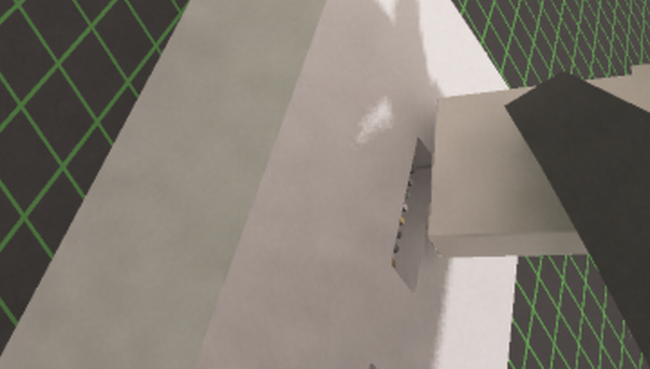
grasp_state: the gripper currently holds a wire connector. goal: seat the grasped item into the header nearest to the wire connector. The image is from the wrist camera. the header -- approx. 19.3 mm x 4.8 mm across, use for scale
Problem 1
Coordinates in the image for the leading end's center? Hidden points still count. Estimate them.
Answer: (438, 174)
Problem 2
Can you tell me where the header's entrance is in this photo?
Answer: (416, 211)
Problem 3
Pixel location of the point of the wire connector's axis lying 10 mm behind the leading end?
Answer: (529, 167)
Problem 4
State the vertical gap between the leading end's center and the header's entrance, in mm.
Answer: 2
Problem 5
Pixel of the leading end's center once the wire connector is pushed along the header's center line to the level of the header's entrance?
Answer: (426, 177)
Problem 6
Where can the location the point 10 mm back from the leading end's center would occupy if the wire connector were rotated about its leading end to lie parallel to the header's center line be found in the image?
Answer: (523, 156)
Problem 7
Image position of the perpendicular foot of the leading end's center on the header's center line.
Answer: (428, 208)
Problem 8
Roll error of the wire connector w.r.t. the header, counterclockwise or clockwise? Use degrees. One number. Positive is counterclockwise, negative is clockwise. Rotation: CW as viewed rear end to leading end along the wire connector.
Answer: 11
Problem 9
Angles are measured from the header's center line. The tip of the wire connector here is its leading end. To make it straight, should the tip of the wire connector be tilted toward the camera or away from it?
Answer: The tip should be tilted 7° away from the camera.
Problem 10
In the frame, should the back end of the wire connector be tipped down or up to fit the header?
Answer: up
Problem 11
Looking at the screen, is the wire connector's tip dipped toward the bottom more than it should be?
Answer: No
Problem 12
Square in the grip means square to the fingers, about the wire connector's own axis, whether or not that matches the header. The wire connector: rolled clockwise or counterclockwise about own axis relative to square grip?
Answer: Counterclockwise
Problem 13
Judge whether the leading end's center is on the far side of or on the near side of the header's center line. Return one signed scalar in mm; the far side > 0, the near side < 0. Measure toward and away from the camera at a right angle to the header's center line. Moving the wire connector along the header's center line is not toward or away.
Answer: 5
